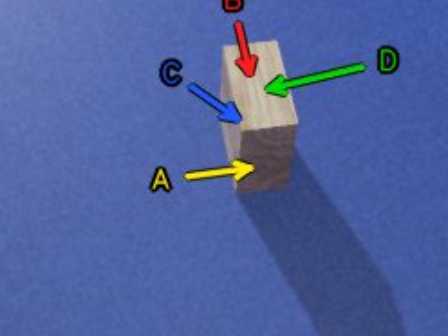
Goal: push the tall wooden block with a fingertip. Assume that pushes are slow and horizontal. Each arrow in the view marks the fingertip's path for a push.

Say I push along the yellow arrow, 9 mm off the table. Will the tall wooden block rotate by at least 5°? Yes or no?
Yes
